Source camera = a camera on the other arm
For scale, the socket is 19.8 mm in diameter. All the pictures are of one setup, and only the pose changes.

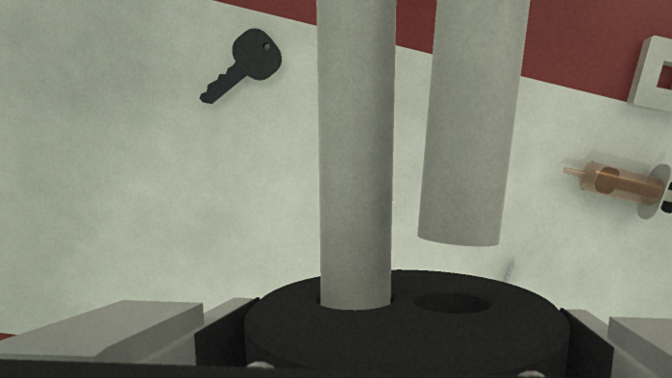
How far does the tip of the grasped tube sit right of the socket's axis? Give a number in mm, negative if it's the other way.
0.7
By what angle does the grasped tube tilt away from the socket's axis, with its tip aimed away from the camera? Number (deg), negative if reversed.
0.6

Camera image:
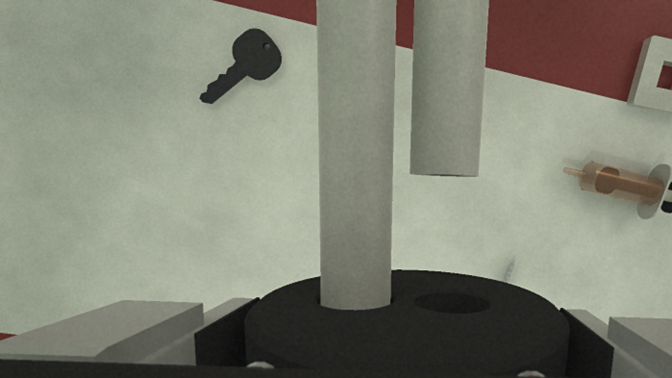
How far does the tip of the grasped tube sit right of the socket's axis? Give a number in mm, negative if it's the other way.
-3.5
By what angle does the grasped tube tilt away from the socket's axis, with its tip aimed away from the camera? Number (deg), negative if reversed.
0.0

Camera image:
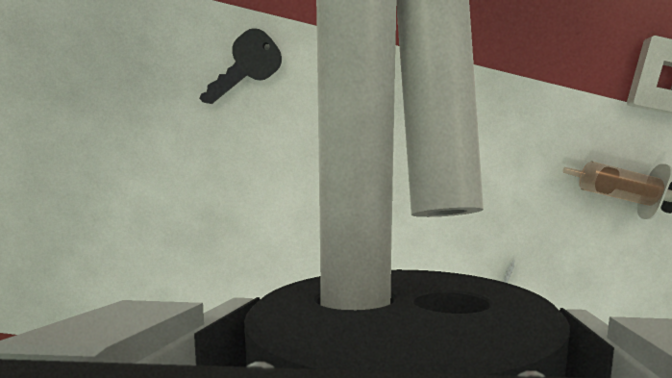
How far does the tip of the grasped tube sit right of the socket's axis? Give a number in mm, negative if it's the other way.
-2.2
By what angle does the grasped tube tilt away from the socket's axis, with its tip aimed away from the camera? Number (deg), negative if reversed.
-9.7

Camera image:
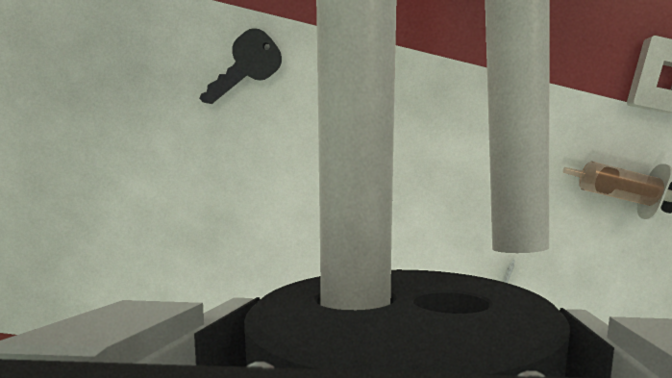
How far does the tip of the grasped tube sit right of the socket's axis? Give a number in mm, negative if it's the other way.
18.4
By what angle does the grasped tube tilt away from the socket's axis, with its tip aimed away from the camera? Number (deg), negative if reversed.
1.3

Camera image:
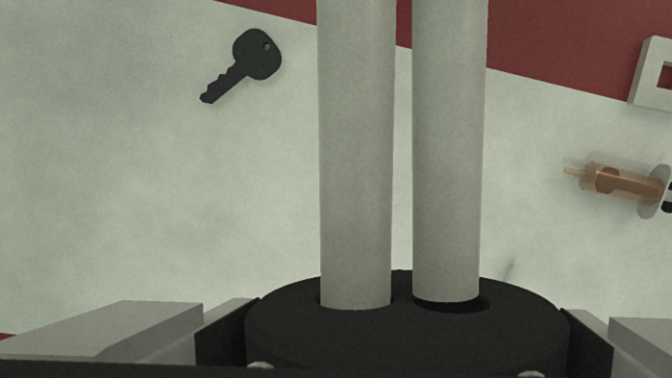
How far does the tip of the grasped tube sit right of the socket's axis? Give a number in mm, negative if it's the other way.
-1.8
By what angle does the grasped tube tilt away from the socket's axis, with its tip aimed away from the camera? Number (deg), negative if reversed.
0.9

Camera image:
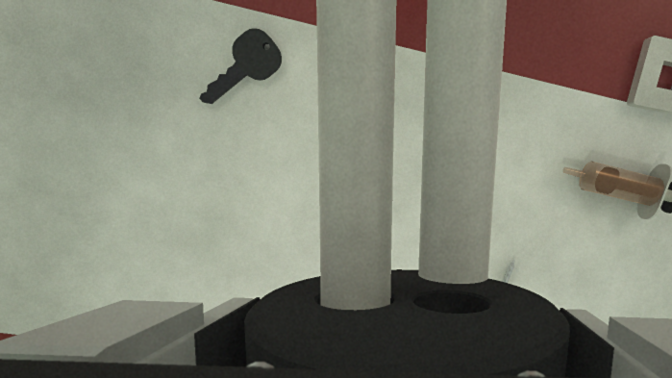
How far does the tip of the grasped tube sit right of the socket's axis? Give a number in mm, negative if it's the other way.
0.0
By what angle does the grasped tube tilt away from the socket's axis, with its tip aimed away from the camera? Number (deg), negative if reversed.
0.0

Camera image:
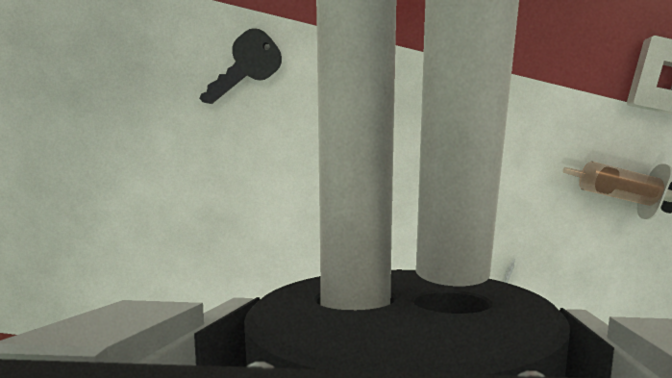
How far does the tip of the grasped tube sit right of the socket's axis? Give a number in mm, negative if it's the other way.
-0.1
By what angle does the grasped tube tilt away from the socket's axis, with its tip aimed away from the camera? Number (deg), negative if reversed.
9.0
